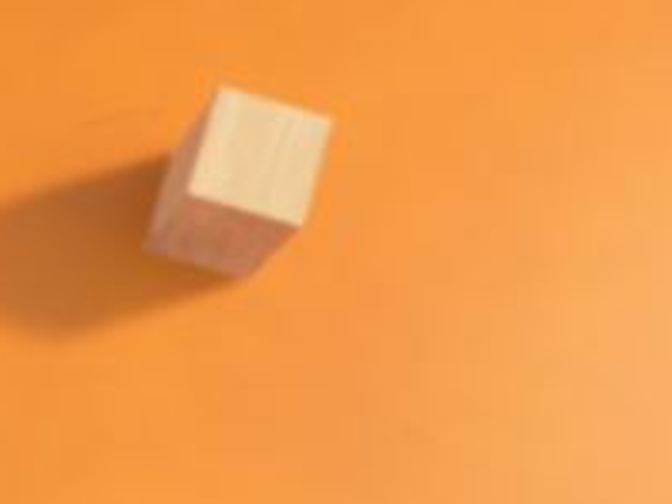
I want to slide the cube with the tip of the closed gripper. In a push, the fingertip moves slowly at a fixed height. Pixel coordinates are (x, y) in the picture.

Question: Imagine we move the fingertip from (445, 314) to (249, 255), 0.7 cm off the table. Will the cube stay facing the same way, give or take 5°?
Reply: No
